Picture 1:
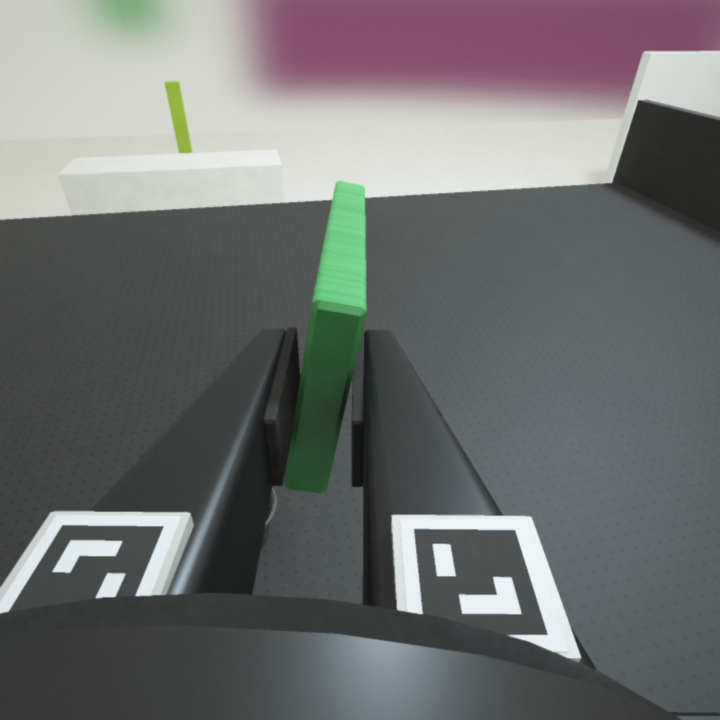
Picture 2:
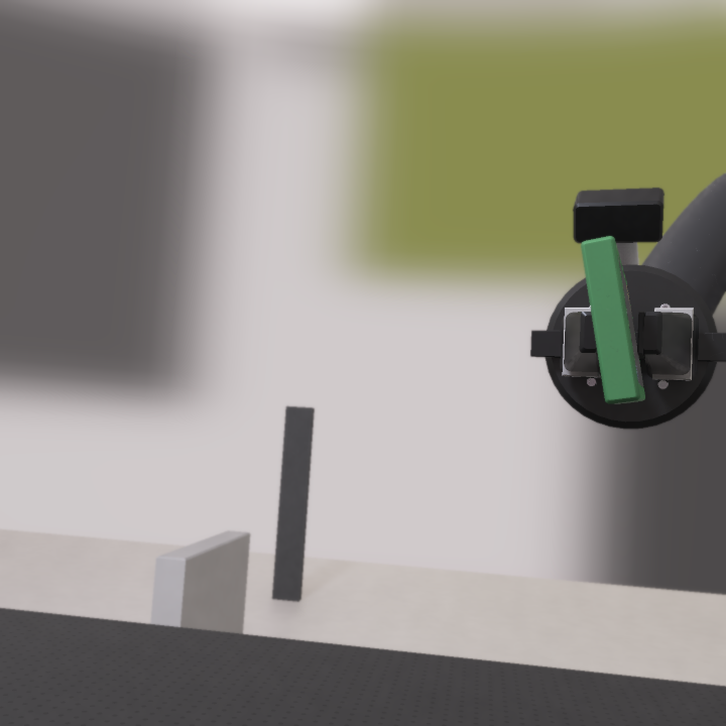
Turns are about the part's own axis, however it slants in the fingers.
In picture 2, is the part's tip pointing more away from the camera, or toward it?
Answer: toward

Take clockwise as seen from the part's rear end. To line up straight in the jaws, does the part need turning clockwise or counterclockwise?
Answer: counterclockwise

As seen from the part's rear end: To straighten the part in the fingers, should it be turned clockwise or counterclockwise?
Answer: counterclockwise
